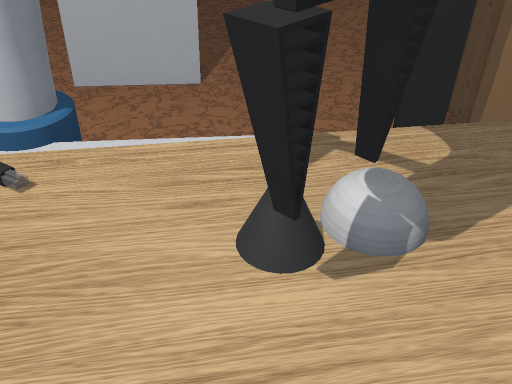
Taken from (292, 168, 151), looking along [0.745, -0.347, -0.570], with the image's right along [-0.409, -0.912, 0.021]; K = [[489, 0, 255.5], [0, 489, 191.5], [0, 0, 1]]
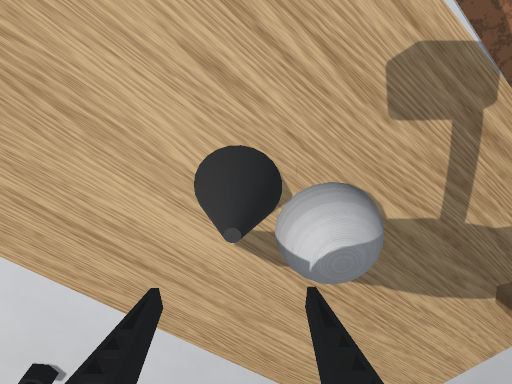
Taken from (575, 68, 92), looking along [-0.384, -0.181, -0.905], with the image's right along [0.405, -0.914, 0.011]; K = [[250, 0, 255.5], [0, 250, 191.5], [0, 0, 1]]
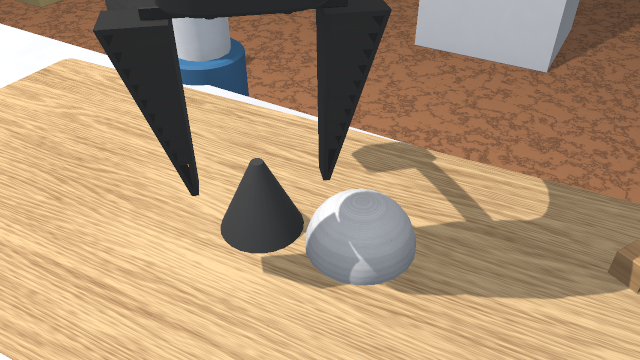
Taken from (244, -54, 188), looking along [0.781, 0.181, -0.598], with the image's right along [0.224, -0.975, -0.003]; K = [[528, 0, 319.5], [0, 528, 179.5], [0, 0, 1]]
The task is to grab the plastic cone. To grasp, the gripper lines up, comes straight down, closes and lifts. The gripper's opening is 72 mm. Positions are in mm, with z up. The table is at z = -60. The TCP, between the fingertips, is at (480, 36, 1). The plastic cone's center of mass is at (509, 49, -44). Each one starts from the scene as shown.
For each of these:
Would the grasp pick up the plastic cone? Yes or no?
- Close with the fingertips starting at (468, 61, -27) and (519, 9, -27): No
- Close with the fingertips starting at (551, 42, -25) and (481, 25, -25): No
